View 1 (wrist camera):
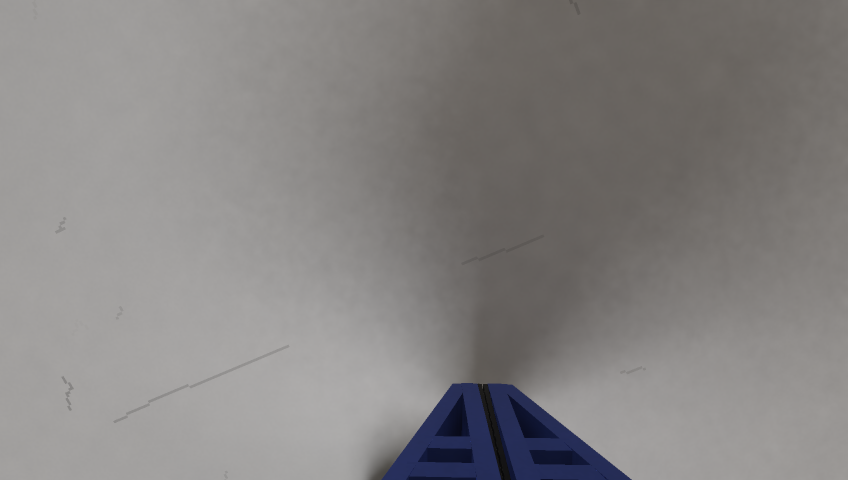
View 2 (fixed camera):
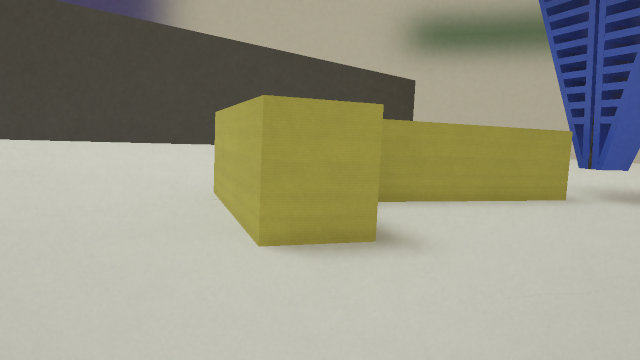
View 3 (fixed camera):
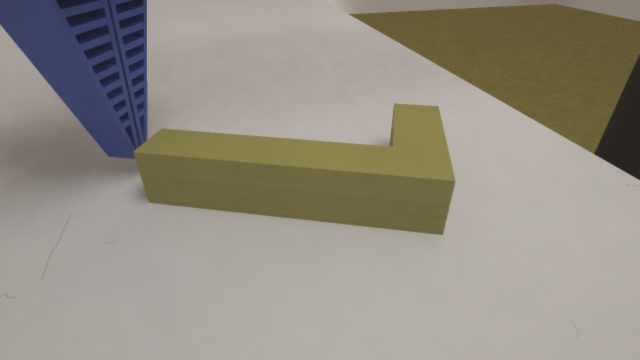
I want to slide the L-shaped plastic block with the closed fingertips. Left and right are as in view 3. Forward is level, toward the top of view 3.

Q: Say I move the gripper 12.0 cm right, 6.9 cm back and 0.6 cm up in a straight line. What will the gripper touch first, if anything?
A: The L-shaped plastic block
